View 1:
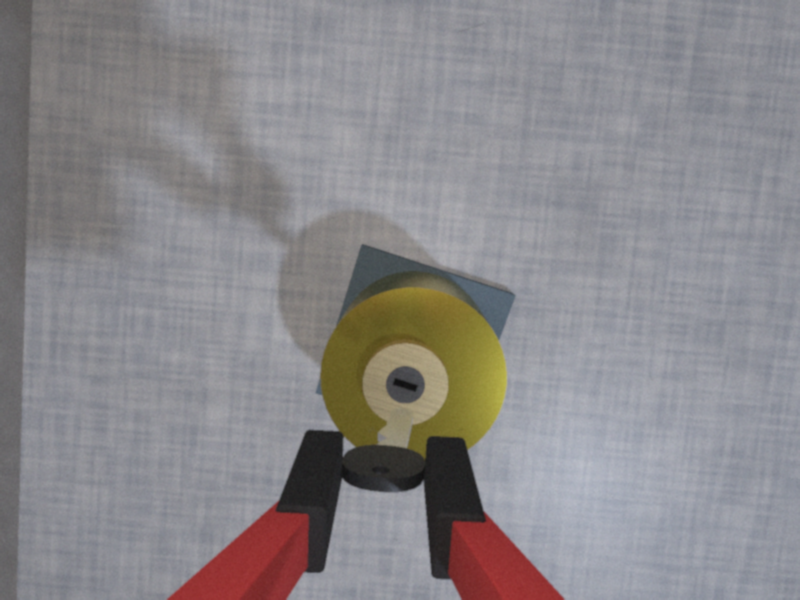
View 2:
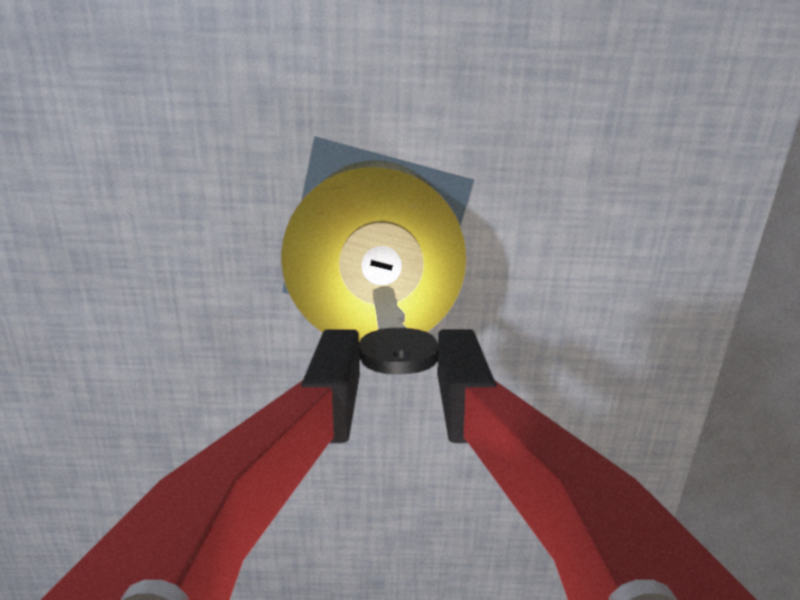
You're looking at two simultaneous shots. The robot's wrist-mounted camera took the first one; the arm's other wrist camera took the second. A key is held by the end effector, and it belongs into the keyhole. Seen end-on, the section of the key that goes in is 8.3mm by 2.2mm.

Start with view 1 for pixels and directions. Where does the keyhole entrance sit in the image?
(405, 384)
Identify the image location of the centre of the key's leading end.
(400, 412)
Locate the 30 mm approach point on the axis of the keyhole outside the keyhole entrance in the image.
(403, 416)
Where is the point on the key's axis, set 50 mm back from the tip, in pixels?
(379, 480)
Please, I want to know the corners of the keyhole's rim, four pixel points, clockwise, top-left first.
(394, 377), (418, 385), (415, 392), (392, 384)
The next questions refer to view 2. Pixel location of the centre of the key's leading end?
(384, 289)
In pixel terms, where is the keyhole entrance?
(381, 265)
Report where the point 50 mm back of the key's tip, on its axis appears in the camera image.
(402, 363)
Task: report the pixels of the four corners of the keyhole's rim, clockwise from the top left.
(370, 258), (394, 264), (392, 272), (368, 266)
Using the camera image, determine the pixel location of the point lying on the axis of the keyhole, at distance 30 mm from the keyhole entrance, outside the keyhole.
(381, 287)
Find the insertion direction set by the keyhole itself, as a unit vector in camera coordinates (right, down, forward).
[-0.03, -0.31, 0.95]
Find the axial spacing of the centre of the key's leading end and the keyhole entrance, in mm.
28.6 mm
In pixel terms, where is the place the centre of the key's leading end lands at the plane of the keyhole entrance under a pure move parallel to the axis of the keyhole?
(384, 267)
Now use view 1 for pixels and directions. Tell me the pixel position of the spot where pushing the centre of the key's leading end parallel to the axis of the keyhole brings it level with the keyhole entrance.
(402, 382)
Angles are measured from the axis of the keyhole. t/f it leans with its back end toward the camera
true
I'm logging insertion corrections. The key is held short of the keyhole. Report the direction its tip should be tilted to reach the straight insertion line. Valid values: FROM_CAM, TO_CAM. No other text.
TO_CAM
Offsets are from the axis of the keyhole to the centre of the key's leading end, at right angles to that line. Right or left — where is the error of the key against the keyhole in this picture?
Left
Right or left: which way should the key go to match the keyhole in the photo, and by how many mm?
Right, 1.0 mm
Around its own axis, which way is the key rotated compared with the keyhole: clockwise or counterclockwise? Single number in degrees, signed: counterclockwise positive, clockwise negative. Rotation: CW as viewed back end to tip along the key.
15
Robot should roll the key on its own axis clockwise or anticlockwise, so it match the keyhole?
clockwise
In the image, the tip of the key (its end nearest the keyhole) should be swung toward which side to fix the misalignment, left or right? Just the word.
left
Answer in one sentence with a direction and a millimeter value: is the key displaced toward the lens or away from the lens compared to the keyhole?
It is displaced 0.9 mm toward the lens.
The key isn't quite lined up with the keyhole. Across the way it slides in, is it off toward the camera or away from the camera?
toward
